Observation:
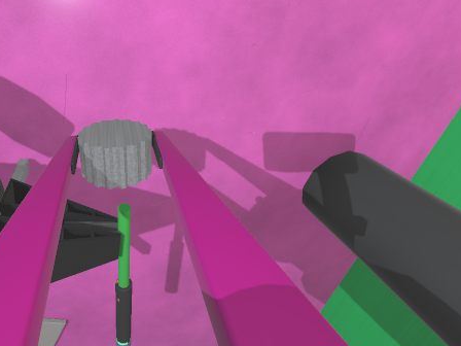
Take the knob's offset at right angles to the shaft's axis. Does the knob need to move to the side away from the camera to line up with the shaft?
No
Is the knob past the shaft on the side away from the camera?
Yes
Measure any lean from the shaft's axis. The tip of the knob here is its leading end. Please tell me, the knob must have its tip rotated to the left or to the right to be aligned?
To the left.
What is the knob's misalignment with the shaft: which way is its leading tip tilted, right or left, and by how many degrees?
Right, 3 degrees
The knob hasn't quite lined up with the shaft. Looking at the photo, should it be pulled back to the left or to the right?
It should be pulled back to the right.
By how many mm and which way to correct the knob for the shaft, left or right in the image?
3.3 mm right
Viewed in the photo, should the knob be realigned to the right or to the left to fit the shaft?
Right
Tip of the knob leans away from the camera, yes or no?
No
